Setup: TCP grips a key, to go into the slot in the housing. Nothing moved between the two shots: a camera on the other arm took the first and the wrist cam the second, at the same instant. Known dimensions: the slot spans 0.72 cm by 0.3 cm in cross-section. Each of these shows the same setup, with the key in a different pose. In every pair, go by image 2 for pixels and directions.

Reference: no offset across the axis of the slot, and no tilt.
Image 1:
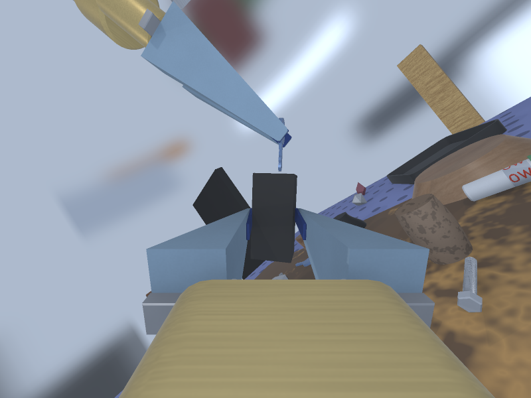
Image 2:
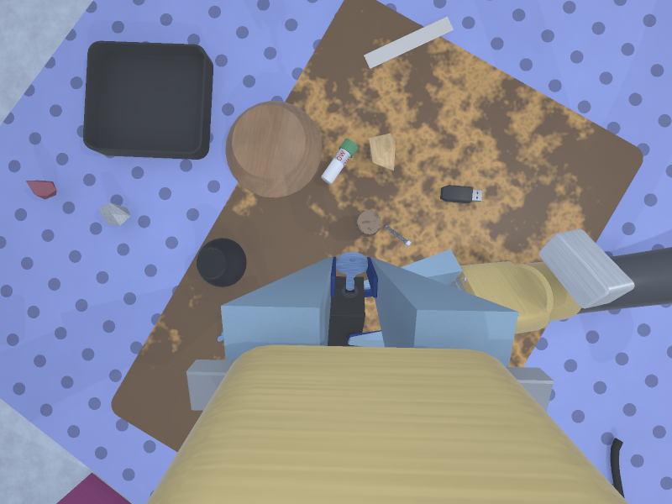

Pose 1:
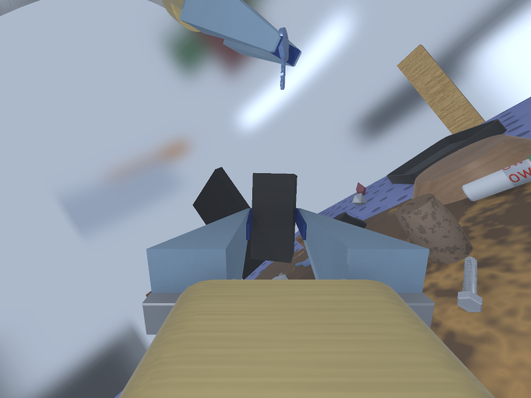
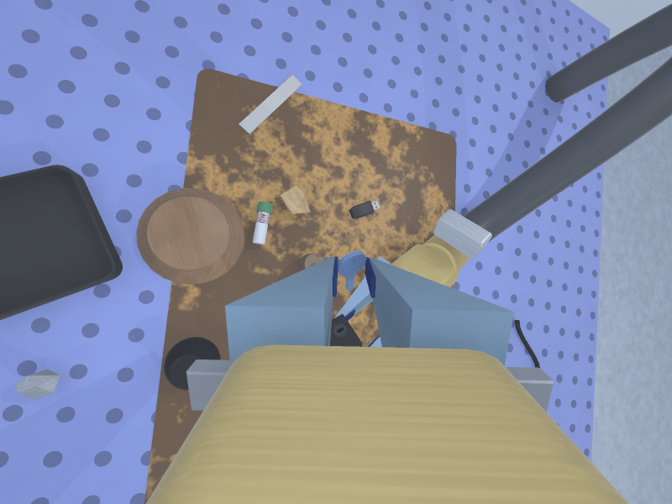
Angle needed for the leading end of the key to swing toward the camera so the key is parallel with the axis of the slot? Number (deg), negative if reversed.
0.0
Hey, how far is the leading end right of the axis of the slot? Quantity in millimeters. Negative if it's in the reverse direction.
6.4
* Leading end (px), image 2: (350, 289)
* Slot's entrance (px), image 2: (340, 330)
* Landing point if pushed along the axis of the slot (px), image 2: (347, 324)
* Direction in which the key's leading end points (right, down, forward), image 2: [0.00, 0.62, 0.78]

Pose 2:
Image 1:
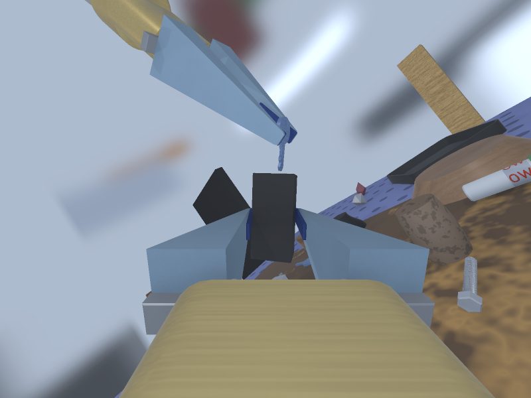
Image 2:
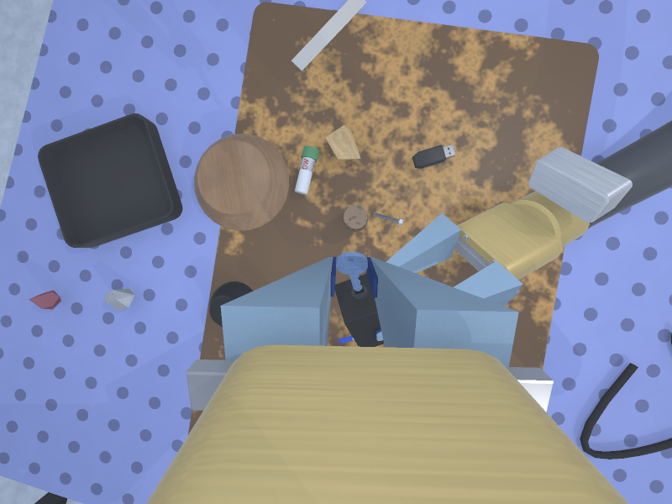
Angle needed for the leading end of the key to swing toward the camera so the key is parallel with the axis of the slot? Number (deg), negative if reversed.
-3.1
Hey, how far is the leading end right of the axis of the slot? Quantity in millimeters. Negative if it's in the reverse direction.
-0.3
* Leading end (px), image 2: (358, 289)
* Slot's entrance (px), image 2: (359, 291)
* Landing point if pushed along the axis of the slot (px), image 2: (359, 291)
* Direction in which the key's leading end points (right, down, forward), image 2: [0.19, 0.63, 0.75]
